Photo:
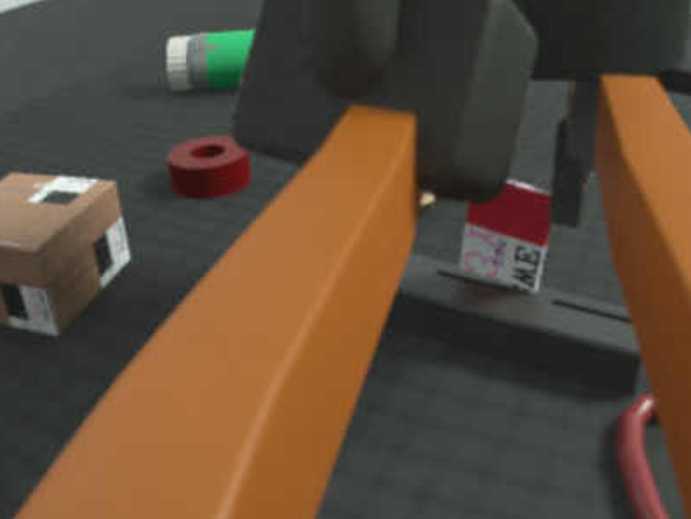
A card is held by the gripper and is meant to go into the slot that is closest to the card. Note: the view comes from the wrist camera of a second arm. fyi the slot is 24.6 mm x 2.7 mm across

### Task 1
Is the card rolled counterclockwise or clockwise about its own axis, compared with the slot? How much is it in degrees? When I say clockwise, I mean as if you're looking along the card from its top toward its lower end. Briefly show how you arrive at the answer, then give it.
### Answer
Across its lower end, its midline runs from (460, 266) to (536, 291)
Matched to the slot, that would run from (461, 266) to (535, 292)
So it's rolled about 1° counterclockwise
So: Counterclockwise, 1°
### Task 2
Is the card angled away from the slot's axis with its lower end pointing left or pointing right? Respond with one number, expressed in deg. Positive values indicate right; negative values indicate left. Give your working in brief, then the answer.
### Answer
Lower end at (497, 279)
30 mm back along its center line: (513, 189)
If it were straight, that would be at (503, 187)
The difference has a component of 10.0 px right
At about 3.63 px/mm, that's 10.0 / 3.63 = 2.8 mm
Its top leans asin(2.8 / 30) = 5° that way, so its lower end points left
So: -5
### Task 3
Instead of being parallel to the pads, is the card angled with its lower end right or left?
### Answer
Left
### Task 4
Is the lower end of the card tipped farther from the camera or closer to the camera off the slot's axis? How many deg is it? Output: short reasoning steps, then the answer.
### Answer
Lower end at (497, 279)
30 mm back along its center line: (513, 189)
If it were straight, that would be at (503, 187)
The difference has a component of 1.4 px closer to the camera
At about 1.54 px/mm, that's 1.4 / 1.54 = 0.9 mm
Its top leans asin(0.9 / 30) = 2° that way, so its lower end points farther from the camera
So: Farther, 2°
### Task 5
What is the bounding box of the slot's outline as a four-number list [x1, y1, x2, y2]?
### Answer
[434, 269, 513, 293]
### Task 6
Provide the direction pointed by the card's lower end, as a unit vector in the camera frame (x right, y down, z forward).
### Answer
[-0.13, 0.87, 0.48]
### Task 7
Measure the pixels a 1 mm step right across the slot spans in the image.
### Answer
3.4
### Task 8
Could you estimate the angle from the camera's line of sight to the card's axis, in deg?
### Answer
56°
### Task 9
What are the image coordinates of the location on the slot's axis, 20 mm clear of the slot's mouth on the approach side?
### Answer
(475, 221)
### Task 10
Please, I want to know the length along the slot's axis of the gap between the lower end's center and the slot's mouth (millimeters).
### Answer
1.3 mm
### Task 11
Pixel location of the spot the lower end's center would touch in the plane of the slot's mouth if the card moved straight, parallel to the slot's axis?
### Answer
(497, 283)
